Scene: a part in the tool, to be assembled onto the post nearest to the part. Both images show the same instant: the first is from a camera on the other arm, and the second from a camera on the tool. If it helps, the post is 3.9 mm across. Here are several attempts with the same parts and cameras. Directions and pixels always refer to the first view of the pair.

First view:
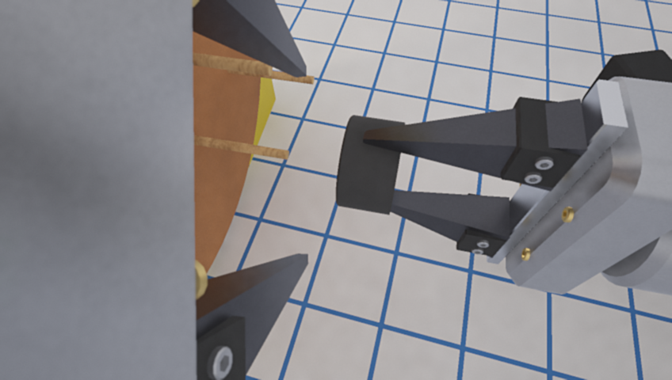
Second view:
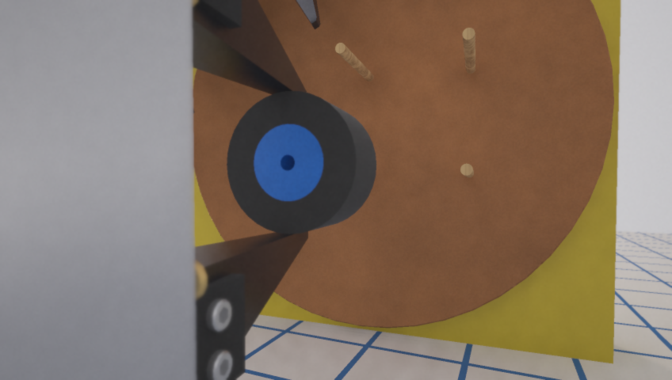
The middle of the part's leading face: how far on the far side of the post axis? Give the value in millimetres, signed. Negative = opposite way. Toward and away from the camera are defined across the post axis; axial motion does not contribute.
1

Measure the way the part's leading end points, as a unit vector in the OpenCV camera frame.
[-0.98, -0.17, 0.12]

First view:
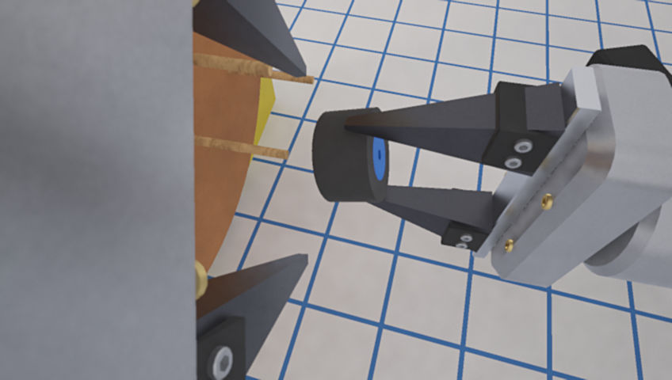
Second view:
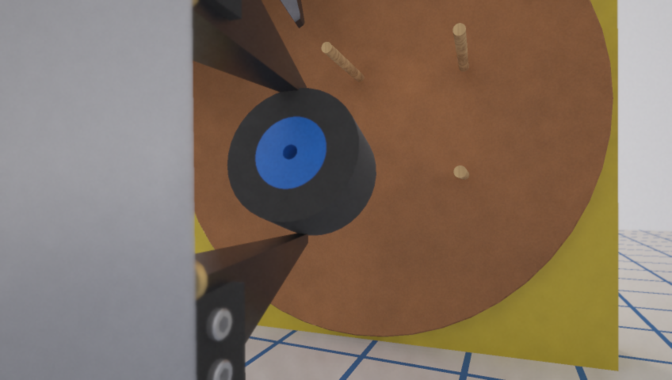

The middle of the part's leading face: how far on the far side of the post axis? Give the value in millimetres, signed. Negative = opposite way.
3

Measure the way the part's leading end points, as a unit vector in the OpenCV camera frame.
[-0.94, 0.01, 0.34]
